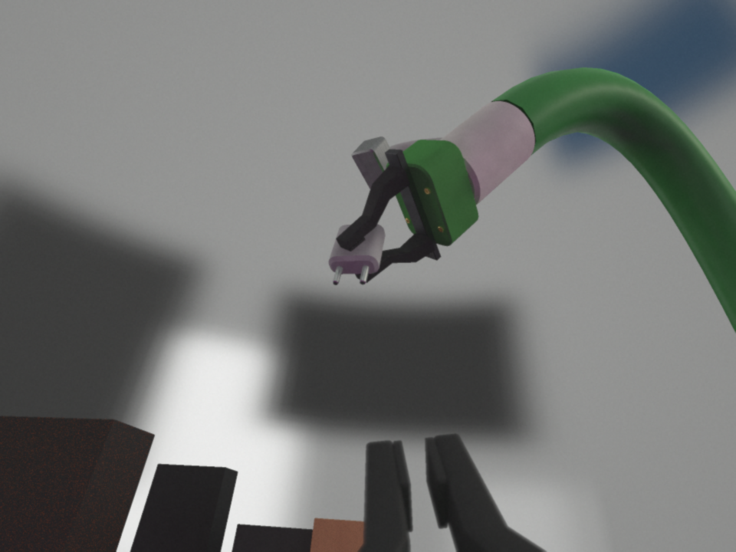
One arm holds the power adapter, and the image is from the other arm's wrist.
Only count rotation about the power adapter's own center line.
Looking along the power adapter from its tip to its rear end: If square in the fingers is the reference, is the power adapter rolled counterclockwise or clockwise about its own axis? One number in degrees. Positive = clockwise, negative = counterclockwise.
13
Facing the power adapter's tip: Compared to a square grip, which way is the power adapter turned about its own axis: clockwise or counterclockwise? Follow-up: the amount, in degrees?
Clockwise, 13°
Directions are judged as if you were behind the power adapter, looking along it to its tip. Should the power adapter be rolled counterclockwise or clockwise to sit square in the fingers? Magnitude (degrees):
Clockwise, 13°
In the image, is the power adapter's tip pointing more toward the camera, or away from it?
Toward
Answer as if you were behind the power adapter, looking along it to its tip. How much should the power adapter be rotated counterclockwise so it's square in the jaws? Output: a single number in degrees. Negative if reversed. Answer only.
-13
